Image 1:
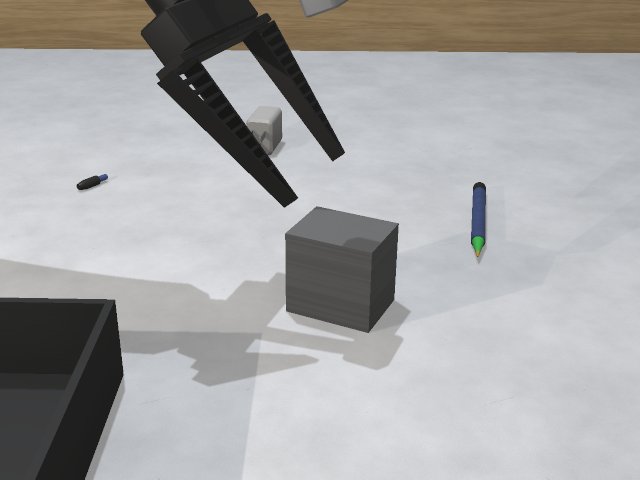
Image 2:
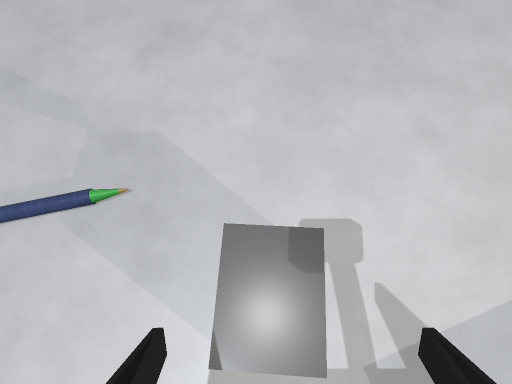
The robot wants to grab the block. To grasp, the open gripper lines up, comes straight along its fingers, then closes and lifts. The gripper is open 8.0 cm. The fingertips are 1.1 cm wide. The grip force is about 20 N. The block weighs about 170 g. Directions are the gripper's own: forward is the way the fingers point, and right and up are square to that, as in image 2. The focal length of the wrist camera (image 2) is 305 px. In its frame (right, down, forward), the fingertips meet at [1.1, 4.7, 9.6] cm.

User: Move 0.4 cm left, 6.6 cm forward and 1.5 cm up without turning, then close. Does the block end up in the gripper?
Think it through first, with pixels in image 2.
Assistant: Open fingertips: [194, 218] and [352, 216]
Their height above the table: 5.6 cm
Way in: clear.
The fingers overlap it by 1.1 cm from their tips.
Width at the pads: 4.8 cm
Once gripped, the pads press on it head-on.
Weight: about 170 g
Center of mass: [269, 297]
The pads can hold that.
Answer: Yes.

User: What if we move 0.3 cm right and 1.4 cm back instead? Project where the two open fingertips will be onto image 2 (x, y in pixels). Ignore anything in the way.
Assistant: [160, 381] and [457, 382]
